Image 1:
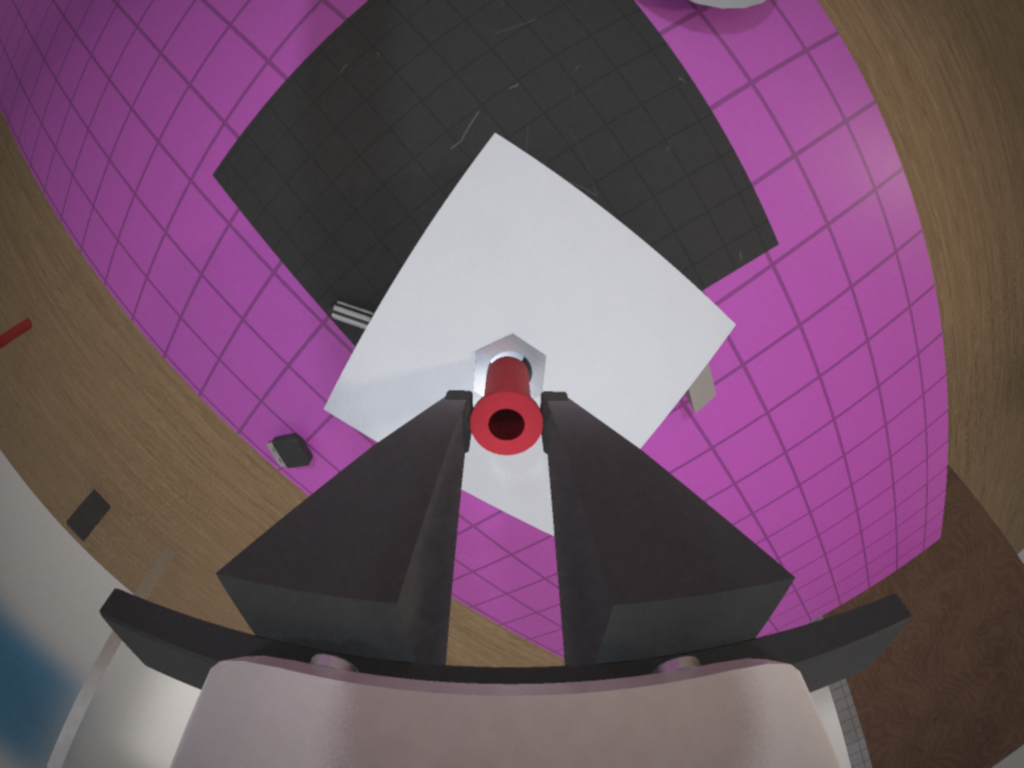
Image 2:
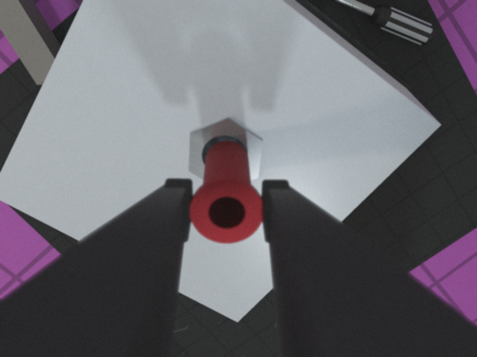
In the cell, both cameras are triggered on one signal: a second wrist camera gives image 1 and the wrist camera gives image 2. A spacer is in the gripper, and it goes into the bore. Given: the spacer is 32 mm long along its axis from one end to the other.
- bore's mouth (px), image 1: (509, 373)
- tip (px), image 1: (507, 376)
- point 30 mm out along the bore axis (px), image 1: (515, 409)
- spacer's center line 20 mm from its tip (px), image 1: (506, 404)
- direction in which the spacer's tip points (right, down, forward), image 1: [-0.01, -0.41, 0.91]
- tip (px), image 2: (227, 160)
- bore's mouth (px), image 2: (224, 156)
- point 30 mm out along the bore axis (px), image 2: (217, 210)
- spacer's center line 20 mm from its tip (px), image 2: (227, 190)
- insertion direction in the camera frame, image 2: [0.03, -0.50, 0.87]
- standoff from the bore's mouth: 3 mm
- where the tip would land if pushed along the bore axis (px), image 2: (227, 156)
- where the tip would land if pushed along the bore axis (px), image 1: (507, 373)
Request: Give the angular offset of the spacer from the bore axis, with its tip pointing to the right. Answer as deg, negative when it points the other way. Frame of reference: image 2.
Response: -3
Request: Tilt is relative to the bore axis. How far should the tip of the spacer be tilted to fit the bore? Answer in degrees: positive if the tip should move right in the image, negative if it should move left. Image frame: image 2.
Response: +3°
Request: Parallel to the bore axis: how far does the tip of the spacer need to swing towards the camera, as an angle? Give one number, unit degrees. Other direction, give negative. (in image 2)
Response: 4
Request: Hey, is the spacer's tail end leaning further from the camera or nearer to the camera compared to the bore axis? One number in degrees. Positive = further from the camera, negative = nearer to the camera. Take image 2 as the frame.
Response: -4
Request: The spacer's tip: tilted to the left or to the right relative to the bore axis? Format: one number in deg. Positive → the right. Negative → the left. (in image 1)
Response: 4
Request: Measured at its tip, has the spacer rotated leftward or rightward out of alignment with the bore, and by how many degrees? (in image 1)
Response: Rightward, 4°
